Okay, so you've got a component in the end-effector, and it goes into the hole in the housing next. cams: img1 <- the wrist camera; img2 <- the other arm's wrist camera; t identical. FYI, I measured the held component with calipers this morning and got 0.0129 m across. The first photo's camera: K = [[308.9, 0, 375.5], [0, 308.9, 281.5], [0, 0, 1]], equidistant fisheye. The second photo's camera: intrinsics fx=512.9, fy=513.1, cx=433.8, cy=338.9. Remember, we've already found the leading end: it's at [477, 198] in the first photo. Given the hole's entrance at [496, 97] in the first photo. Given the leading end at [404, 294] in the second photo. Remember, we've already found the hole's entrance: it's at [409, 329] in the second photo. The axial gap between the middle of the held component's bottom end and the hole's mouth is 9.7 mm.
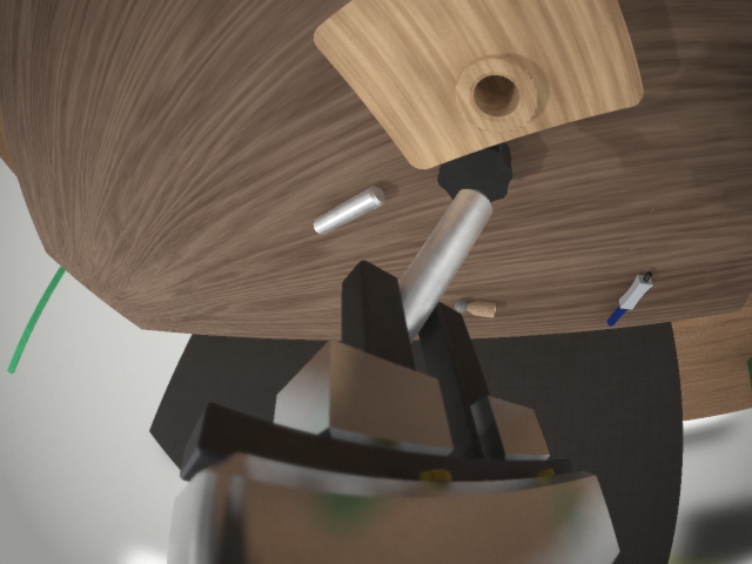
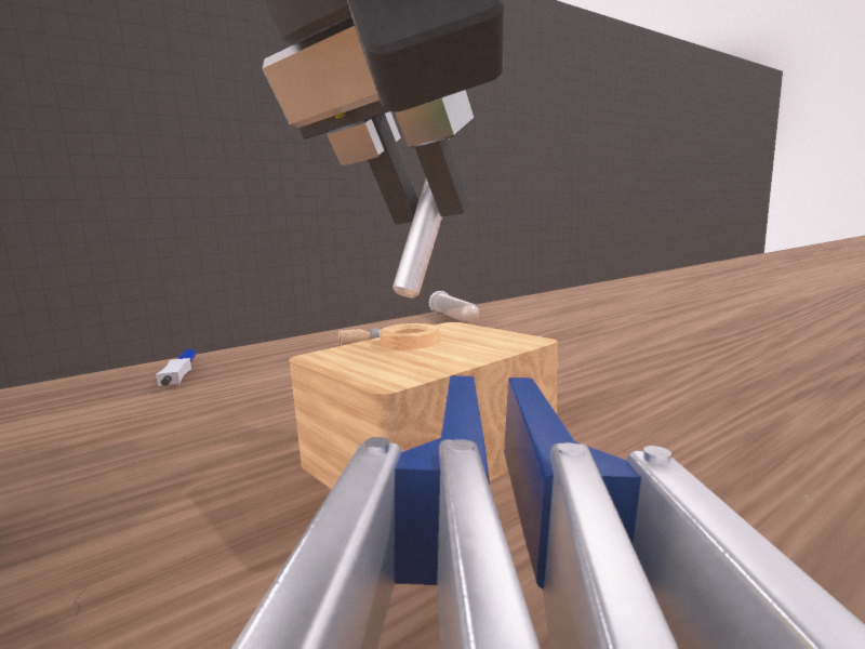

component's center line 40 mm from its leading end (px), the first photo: [413, 299]
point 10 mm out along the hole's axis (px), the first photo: [498, 110]
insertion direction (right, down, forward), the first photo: [0.27, -0.81, 0.53]
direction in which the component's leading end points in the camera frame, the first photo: [0.56, -0.81, 0.16]
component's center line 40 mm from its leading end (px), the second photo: [428, 215]
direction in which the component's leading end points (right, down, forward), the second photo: [-0.28, 0.95, -0.11]
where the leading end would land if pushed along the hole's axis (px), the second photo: [405, 315]
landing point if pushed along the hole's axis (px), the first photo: [478, 181]

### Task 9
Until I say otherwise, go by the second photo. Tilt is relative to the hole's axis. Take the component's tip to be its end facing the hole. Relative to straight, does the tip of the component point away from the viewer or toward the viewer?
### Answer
toward

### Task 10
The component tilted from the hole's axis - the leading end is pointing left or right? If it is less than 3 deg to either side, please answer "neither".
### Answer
left

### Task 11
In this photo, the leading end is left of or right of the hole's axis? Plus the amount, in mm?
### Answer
left, 1.2 mm

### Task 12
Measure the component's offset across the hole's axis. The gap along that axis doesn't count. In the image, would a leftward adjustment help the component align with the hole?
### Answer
No

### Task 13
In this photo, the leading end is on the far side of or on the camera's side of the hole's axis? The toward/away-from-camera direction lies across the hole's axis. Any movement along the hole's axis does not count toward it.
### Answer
far side

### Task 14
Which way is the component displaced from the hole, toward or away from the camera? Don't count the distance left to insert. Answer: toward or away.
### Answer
away

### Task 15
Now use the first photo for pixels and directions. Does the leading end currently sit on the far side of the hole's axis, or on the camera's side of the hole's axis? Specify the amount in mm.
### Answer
far side, 31.8 mm

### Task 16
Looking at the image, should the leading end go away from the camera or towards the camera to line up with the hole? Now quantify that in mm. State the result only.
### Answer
towards, 31.8 mm

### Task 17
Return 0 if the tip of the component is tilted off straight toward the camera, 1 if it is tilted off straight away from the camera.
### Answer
0

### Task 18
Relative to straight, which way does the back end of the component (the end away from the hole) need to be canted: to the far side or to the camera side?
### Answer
Camera side
